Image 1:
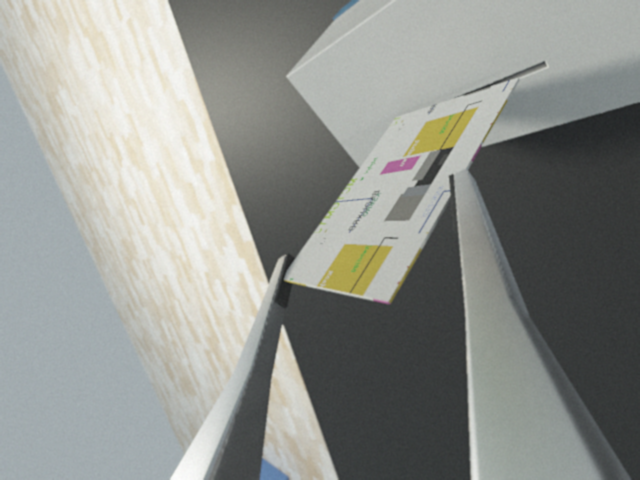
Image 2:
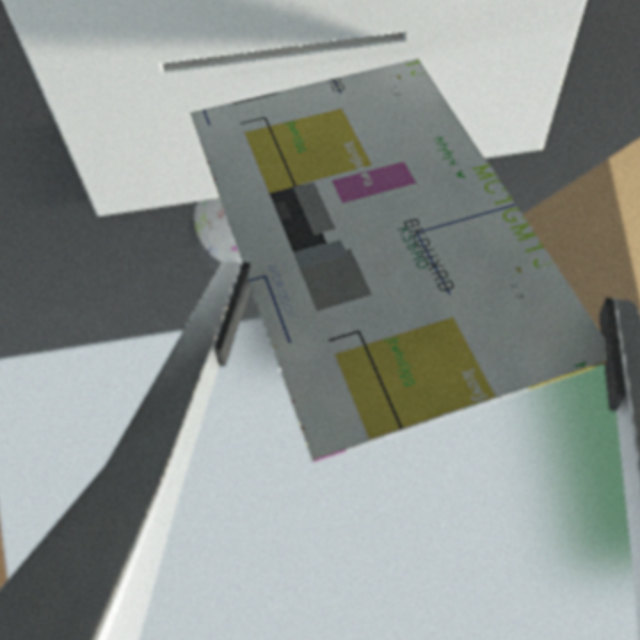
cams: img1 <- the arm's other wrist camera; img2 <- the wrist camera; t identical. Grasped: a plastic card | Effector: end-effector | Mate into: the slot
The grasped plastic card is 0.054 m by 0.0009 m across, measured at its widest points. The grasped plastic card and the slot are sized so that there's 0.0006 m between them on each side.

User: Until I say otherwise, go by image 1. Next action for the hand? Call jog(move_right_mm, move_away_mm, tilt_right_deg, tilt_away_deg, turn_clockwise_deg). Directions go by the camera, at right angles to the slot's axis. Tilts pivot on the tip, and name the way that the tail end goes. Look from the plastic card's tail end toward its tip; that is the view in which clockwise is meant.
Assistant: jog(5.5, 0.0, 5, -7, 0)
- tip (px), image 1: (448, 100)
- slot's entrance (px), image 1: (468, 95)
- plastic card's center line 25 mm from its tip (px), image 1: (418, 147)
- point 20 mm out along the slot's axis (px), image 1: (452, 129)
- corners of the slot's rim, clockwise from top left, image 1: (408, 117), (544, 62), (546, 67), (411, 121)
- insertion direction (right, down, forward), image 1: [0.46, -0.76, 0.46]
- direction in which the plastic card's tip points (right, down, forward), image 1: [0.54, -0.77, 0.34]
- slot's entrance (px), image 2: (285, 52)
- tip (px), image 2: (307, 85)
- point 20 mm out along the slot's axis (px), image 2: (300, 111)
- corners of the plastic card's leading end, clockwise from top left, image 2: (195, 110), (412, 58), (412, 61), (196, 113)
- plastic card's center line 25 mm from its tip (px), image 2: (344, 158)
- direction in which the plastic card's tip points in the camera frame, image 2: [-0.34, -0.78, 0.53]
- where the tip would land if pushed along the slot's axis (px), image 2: (302, 66)
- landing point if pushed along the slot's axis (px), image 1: (454, 90)
